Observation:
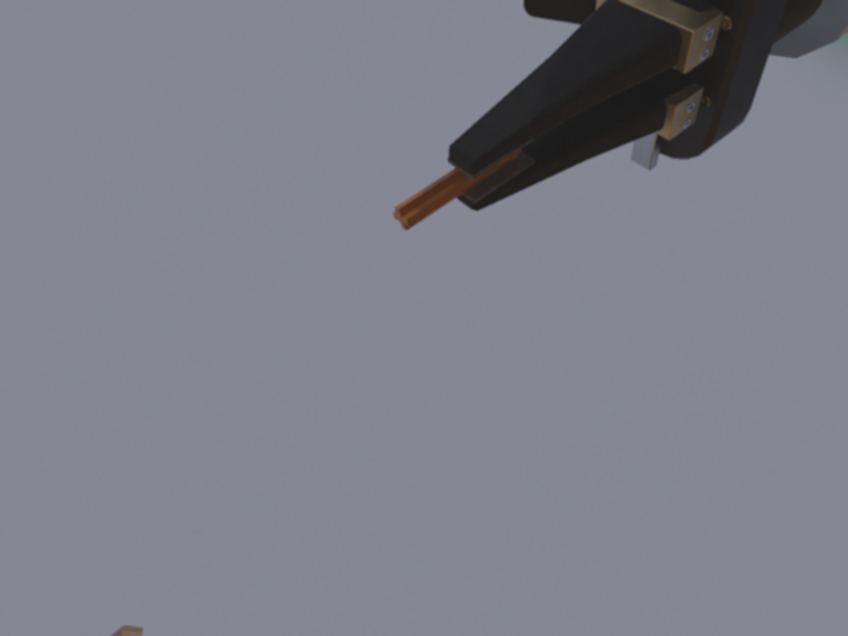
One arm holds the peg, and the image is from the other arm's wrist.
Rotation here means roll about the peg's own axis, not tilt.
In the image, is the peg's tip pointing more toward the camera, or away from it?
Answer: toward
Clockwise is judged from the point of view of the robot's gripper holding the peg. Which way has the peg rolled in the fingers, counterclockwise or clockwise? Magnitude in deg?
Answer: 17 degrees clockwise
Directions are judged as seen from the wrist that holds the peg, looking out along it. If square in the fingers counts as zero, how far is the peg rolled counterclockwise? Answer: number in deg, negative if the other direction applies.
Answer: -17
